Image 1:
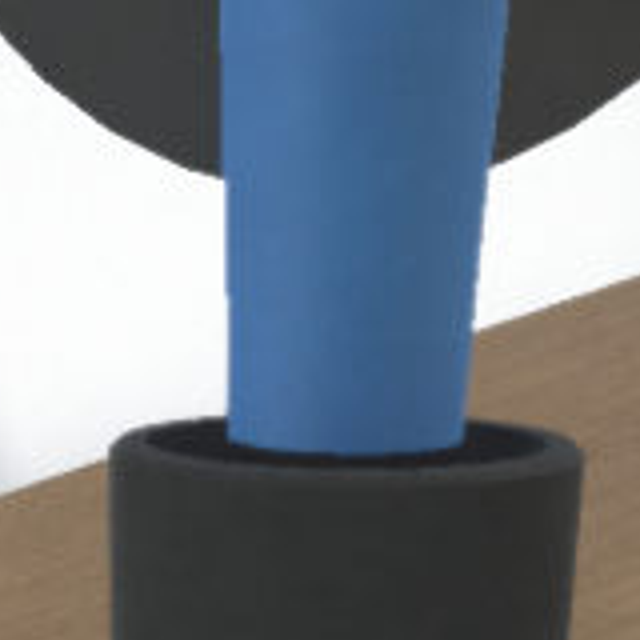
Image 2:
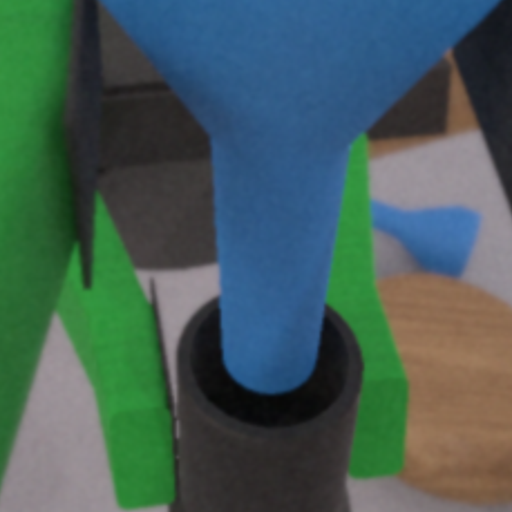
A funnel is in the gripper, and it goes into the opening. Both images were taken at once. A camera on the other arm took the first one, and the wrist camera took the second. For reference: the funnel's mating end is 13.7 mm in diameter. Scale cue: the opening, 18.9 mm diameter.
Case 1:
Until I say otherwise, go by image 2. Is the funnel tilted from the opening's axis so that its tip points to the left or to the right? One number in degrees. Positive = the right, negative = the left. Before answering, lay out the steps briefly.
Tip at x=269, y=352
30 mm back along its center line: x=278, y=173
If it were straight, that would be at x=280, y=173
The difference has a component of 1.9 px to the left
At about 9.97 px/mm, that's 1.9 / 9.97 = 0.2 mm
Its back end leans asin(0.2 / 30) = 0° that way
Answer: 0
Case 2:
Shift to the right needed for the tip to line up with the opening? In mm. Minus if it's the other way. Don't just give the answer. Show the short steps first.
Tip at x=269, y=352, opening at x=269, y=356
Gap along the axis ≈ 0.2 mm
Pushed straight in, it lands at x=269, y=353
Its miss has a component of 0.3 px to the left
Scale that way ≈ 8.45 px/mm
Offset = 0.3 / 8.45 = 0.0 mm
Answer: 0.0
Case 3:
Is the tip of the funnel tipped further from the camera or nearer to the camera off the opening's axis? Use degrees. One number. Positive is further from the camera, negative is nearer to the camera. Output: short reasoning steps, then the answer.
Tip at x=269, y=352
30 mm back along its center line: x=278, y=173
If it were straight, that would be at x=280, y=173
The difference has a component of 0.6 px nearer to the camera
At about 7.02 px/mm, that's 0.6 / 7.02 = 0.1 mm
Its back end leans asin(0.1 / 30) = 0° that way
Answer: 0
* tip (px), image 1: x=344, y=436
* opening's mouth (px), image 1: x=344, y=439
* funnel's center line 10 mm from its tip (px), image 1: x=354, y=207
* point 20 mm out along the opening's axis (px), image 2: x=276, y=243
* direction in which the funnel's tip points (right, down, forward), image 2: [0.02, 0.78, 0.63]
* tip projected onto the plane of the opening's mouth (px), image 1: x=344, y=440
